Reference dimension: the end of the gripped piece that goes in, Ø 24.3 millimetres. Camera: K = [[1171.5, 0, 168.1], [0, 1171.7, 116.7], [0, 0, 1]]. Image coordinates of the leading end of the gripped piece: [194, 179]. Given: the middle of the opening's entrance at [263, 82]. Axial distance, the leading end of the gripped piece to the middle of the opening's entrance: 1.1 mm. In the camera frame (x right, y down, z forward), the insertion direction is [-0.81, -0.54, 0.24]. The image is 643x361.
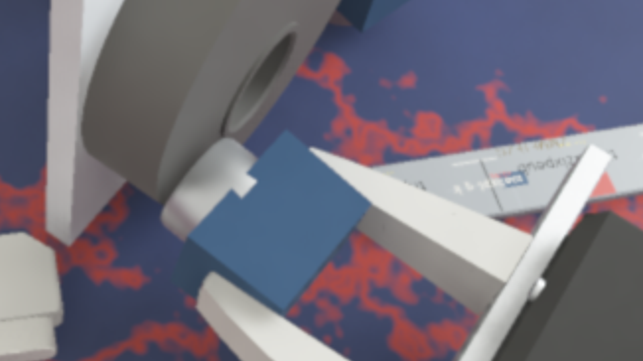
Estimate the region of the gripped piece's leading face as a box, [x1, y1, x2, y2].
[161, 137, 227, 220]
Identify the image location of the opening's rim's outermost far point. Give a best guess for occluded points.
[270, 90]
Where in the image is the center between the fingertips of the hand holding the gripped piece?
[252, 224]
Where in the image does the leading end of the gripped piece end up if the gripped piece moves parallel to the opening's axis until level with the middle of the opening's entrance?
[190, 176]
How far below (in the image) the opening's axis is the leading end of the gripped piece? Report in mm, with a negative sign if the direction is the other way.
26.6
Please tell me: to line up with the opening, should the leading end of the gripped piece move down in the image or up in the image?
up
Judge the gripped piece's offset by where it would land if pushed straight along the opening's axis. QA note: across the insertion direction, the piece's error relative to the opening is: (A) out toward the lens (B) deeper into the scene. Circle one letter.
A
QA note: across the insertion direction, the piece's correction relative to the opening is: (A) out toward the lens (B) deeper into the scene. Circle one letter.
B
